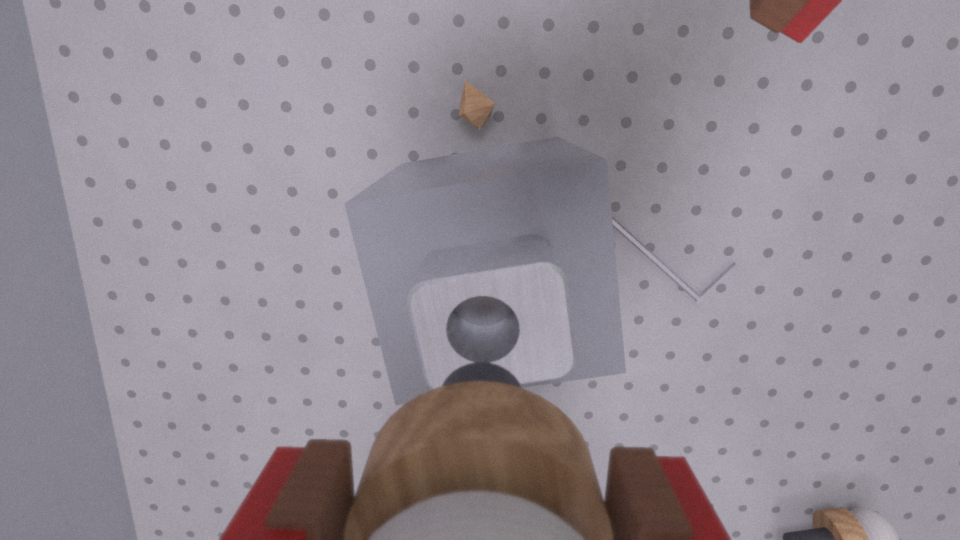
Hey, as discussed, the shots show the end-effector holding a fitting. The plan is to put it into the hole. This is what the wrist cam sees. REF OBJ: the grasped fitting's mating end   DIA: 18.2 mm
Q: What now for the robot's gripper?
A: It's lined up and straight, so push it straight in.
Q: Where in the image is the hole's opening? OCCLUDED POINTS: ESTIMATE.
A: (482, 330)
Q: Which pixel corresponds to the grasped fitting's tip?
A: (481, 397)
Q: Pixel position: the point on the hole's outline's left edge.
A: (446, 329)
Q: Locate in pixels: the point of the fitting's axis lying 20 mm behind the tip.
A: (480, 459)
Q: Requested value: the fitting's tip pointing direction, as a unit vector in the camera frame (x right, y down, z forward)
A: [0.01, -0.31, 0.95]
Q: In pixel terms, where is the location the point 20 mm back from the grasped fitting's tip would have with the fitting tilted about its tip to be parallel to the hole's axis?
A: (480, 459)
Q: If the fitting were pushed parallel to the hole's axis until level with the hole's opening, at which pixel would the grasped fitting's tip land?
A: (483, 330)
